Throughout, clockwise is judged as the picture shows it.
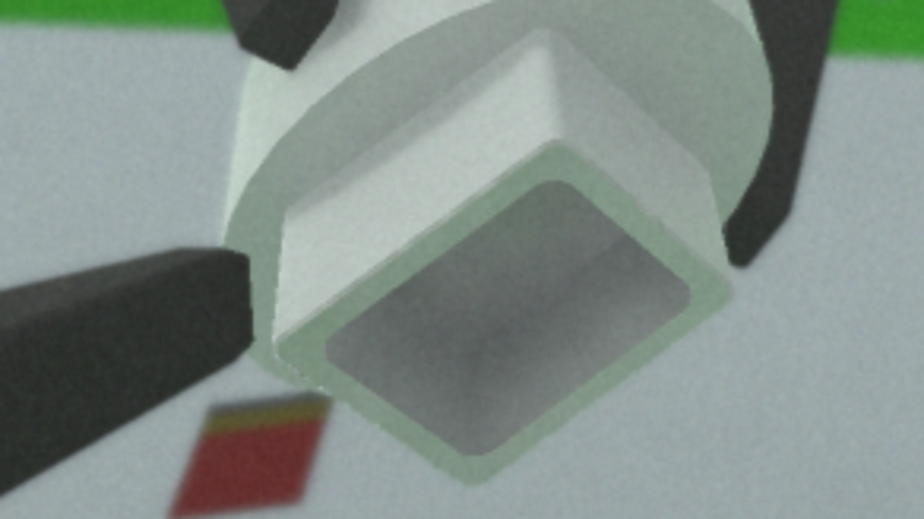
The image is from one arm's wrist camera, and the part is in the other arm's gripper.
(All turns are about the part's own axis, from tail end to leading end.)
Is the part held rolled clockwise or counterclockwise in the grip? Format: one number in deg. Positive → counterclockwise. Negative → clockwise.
-17
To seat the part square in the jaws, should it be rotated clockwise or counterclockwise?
counterclockwise
